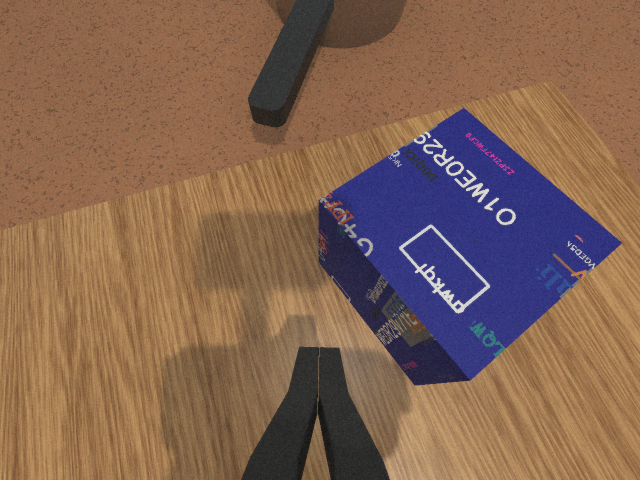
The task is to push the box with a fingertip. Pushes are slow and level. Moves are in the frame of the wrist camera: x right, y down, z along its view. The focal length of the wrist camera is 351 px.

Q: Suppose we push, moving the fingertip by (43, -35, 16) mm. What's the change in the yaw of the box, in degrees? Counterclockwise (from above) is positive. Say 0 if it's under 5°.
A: 0
